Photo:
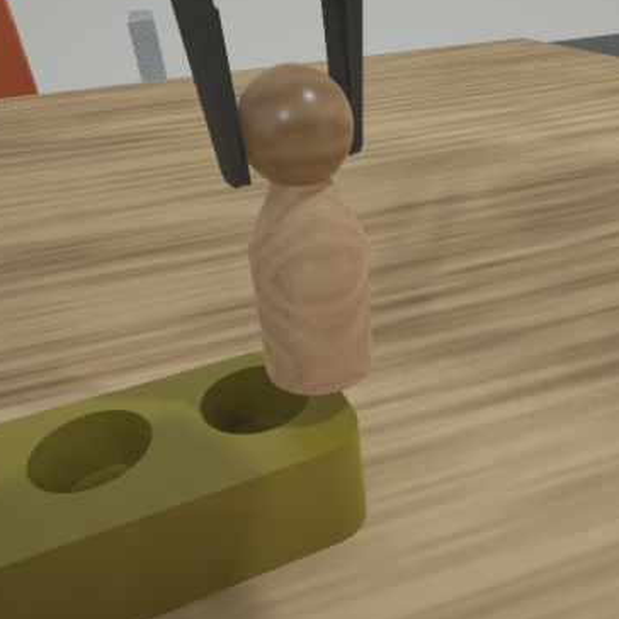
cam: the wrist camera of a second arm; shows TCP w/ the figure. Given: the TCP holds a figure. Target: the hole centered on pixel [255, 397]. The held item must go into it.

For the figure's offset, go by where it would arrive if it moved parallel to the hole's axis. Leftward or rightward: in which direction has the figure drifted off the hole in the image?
Rightward
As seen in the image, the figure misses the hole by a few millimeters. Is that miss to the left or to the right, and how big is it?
To the right, 14.6 mm
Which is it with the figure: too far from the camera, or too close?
Too close to the camera, 4.5 mm.
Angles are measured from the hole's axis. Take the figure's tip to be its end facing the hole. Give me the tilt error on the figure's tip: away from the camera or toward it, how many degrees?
Toward the camera, 2°
